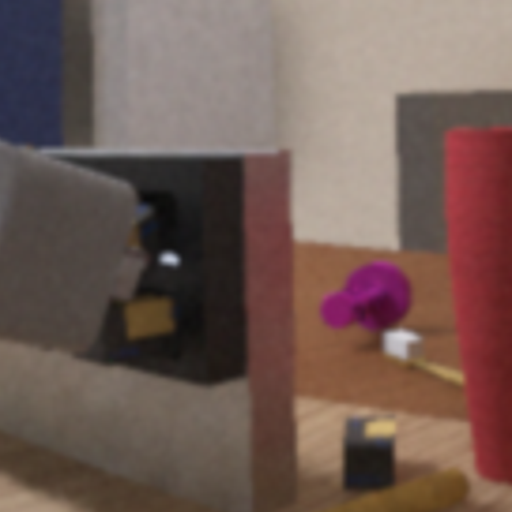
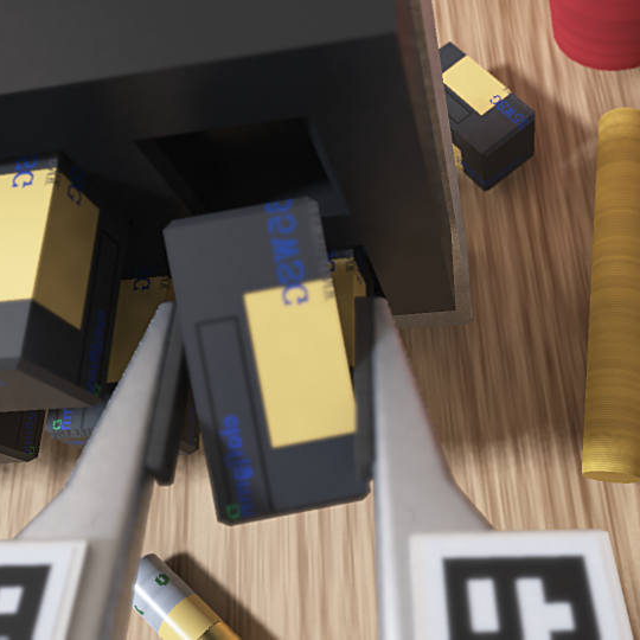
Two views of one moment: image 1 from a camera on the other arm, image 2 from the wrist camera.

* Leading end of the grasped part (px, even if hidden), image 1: (138, 226)
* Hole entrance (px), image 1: (152, 225)
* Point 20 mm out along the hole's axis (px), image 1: (97, 230)
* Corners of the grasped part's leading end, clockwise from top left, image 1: (114, 199), (154, 209), (162, 253), (123, 242)
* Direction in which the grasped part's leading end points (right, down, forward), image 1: [0.56, -0.32, 0.77]
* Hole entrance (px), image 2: (250, 180)
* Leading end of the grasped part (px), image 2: (247, 219)
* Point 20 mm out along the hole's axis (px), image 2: (239, 336)
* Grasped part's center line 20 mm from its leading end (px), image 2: (279, 388)
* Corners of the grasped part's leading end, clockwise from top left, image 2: (172, 220), (306, 196), (310, 217), (197, 237)
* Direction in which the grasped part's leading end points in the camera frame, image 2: [-0.18, -0.98, 0.00]
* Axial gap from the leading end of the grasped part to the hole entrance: 5 mm
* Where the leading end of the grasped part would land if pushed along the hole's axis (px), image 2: (250, 179)
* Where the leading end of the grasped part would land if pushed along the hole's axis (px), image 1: (152, 225)

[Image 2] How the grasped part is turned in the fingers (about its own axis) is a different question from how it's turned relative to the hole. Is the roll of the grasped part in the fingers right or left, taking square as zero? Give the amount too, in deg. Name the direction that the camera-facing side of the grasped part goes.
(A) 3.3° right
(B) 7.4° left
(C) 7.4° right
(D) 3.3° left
A

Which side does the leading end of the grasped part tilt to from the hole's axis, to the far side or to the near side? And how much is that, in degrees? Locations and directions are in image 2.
Near side, 20.3°

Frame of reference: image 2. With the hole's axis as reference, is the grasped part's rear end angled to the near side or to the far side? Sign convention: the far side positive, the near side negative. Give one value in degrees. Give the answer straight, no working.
+20.3

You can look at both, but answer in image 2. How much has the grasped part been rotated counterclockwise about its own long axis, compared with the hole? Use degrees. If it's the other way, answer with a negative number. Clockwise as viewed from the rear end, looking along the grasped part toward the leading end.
-12.1

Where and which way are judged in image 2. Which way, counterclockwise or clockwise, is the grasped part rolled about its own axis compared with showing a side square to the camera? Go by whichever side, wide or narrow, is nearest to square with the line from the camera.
Counterclockwise

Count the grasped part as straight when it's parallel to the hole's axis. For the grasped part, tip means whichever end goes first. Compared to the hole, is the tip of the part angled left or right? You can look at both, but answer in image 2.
Left.

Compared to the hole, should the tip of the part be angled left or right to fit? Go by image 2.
Right.
